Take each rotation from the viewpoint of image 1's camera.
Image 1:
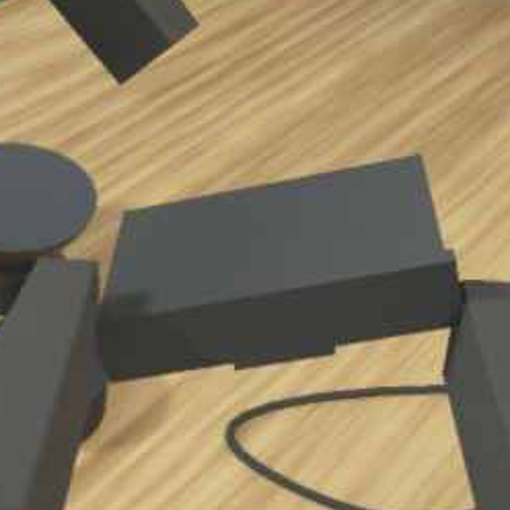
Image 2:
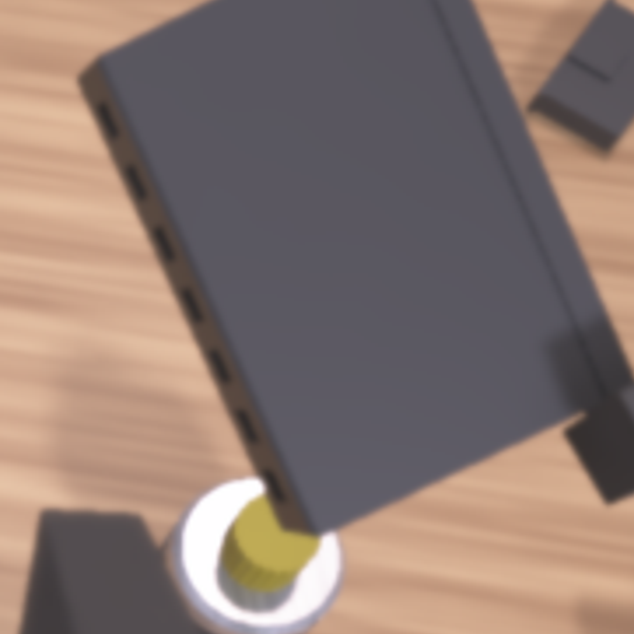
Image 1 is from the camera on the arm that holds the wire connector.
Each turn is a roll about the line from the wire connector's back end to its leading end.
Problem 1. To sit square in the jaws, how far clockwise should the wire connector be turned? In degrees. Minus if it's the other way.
16
